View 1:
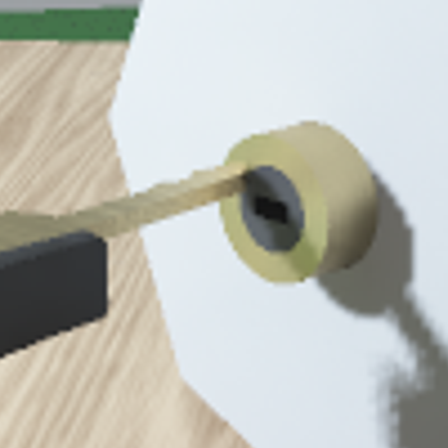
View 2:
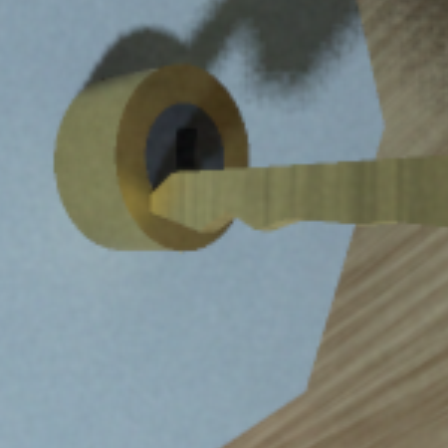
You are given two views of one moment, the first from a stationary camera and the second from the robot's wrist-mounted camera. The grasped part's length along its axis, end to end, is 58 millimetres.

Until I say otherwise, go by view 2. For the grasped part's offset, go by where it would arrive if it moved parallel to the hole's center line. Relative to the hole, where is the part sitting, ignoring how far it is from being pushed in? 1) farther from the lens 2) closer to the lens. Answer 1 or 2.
2

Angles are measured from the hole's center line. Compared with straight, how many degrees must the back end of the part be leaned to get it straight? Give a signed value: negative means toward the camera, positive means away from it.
-3°

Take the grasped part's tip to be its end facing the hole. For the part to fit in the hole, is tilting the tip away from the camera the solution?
Yes

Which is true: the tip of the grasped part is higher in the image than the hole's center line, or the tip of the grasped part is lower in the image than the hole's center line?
Lower

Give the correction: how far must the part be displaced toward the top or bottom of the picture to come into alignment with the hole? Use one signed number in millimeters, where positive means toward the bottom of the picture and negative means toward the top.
-5 mm
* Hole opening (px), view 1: (271, 209)
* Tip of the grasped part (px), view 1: (242, 173)
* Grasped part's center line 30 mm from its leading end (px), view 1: (79, 228)
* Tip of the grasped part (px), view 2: (159, 203)
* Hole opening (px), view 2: (185, 157)
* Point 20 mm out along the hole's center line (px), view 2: (354, 143)
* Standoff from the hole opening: 0 mm
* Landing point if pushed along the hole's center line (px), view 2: (157, 204)
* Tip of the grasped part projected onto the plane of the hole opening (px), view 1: (243, 173)
